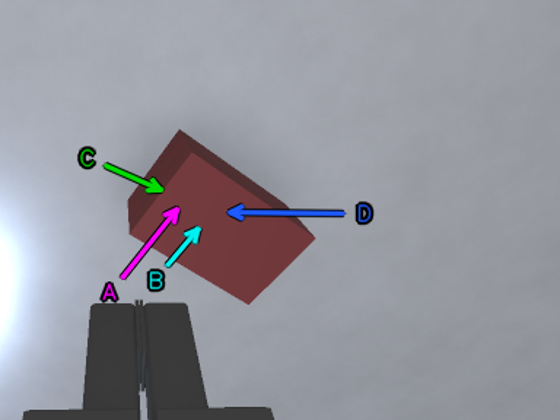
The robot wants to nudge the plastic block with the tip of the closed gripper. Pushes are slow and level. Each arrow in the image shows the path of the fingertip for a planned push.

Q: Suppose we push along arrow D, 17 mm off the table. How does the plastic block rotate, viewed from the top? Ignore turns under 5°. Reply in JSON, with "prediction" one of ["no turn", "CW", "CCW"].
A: {"prediction": "no turn"}
